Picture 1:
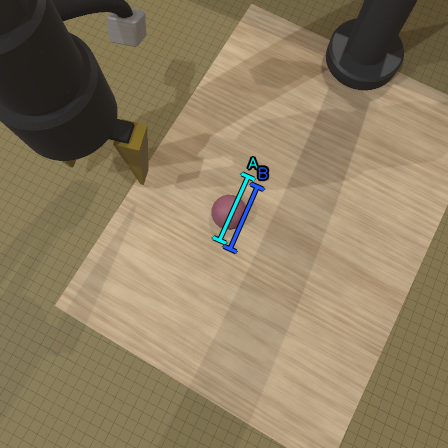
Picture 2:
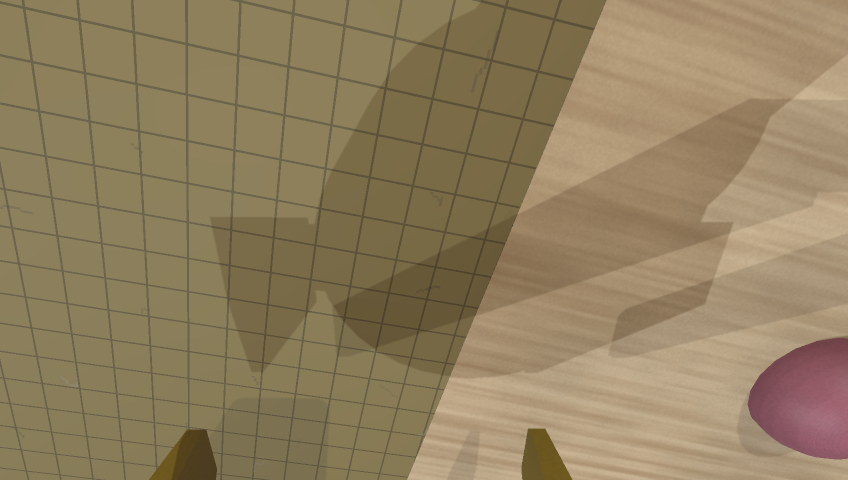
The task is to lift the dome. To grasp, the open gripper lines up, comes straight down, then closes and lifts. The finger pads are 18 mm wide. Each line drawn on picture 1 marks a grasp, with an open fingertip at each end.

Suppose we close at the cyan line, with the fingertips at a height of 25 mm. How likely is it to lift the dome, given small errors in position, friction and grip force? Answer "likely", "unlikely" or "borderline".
unlikely
